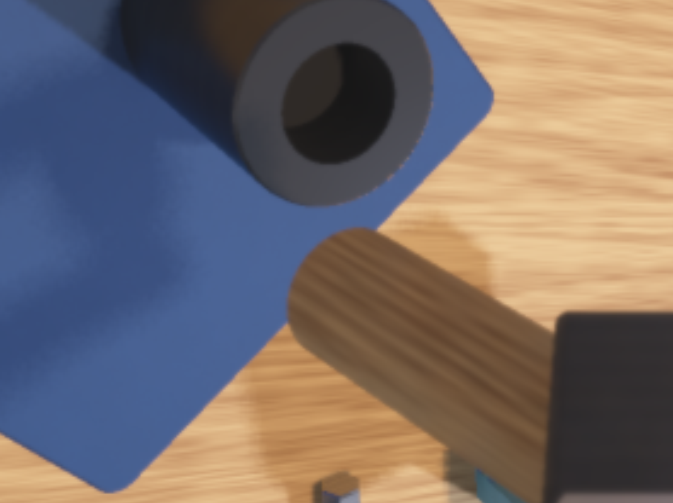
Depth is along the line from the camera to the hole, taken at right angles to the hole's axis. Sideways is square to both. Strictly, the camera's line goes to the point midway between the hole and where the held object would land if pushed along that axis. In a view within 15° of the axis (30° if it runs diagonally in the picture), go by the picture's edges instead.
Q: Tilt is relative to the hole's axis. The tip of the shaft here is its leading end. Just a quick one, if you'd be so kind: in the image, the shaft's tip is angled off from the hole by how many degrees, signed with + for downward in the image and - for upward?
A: +7°
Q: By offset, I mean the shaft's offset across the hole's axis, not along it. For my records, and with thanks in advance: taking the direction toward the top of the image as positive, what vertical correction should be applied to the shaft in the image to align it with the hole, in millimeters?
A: +15.3 mm
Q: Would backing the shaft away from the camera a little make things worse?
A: No
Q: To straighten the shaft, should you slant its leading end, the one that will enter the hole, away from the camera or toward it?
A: away
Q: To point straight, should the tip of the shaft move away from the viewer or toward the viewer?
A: away
